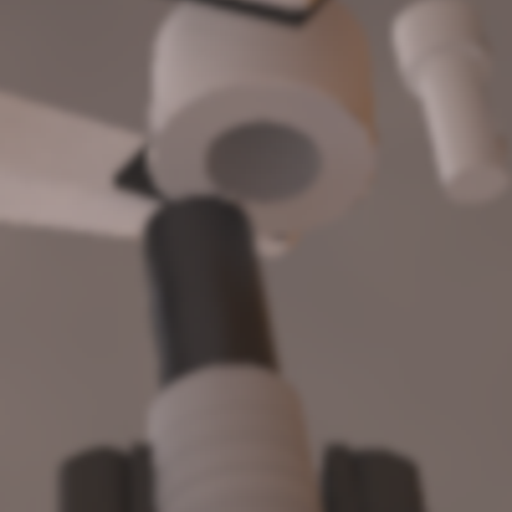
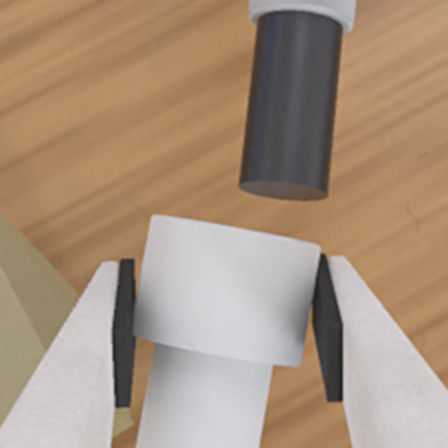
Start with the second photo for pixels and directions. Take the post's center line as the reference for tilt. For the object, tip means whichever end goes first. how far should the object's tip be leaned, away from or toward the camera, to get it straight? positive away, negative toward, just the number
+8°
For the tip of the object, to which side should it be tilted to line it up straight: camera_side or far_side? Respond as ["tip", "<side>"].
["tip", "far_side"]
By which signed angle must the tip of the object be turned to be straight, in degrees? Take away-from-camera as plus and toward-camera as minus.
+8°
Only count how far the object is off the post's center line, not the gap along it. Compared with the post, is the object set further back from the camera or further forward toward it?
Further back
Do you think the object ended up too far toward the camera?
No
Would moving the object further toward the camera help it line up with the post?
Yes
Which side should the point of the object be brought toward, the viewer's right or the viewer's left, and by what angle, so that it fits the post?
The viewer's left, 4°
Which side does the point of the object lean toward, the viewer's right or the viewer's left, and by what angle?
The viewer's right, 4°
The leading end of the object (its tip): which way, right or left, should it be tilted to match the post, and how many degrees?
Left, 4°
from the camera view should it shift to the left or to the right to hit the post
to the right
